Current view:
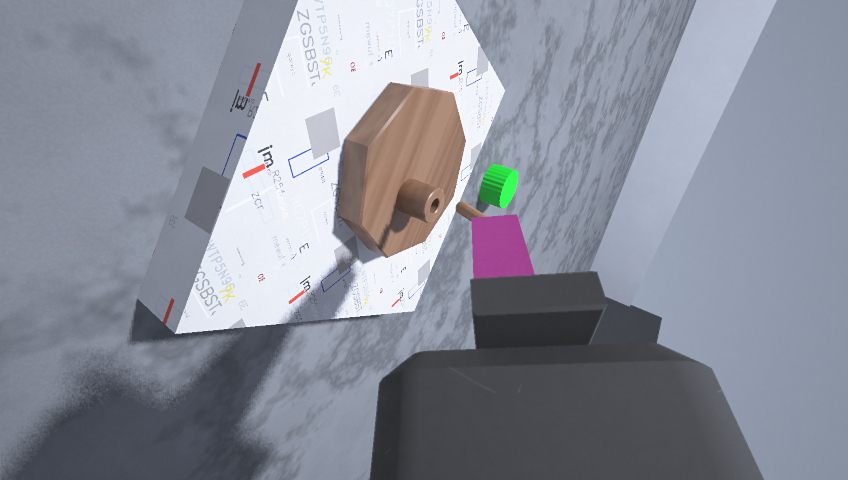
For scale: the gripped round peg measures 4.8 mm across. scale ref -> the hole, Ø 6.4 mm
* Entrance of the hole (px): (435, 206)
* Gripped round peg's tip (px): (458, 205)
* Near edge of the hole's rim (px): (431, 205)
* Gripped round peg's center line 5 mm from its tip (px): (468, 211)
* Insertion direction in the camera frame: [-0.81, -0.36, 0.46]
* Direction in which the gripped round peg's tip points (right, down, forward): [-0.65, -0.51, 0.56]
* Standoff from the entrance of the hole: 13.4 mm
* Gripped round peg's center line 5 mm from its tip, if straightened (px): (470, 209)
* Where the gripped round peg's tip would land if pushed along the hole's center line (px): (429, 194)
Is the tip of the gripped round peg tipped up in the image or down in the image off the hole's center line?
Up
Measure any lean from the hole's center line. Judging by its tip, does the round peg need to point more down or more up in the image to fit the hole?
down
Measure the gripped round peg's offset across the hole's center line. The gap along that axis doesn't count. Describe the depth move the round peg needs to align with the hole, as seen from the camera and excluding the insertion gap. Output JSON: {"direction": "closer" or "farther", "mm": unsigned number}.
{"direction": "farther", "mm": 8.1}
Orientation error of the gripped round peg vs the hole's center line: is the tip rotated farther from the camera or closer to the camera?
Farther
